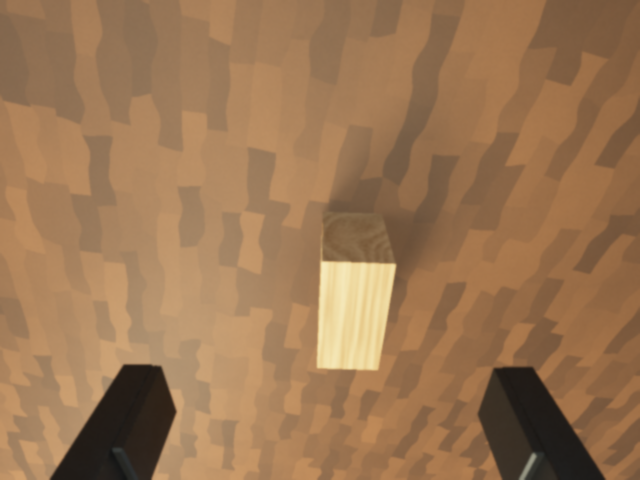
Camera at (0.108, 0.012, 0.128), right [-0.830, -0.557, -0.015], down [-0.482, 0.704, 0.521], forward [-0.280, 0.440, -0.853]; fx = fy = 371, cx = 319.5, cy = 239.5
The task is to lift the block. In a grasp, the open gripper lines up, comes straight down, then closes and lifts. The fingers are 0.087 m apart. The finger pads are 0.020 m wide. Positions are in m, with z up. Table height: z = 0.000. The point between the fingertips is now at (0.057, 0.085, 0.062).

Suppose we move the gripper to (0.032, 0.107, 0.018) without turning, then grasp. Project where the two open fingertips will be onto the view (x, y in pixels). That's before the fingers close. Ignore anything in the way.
(243, 348) and (449, 349)

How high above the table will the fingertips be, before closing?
0.018 m

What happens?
It's held firmly, and lifts cleanly.

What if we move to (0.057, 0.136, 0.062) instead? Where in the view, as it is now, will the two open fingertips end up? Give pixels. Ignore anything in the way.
(113, 467) and (371, 470)

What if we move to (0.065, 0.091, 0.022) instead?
(184, 297) and (419, 298)

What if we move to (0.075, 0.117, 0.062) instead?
(75, 421) and (362, 424)

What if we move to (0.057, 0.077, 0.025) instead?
(217, 286) and (464, 287)

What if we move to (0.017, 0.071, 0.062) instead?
(321, 413) and (622, 416)

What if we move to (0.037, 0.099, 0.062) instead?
(216, 435) and (499, 438)
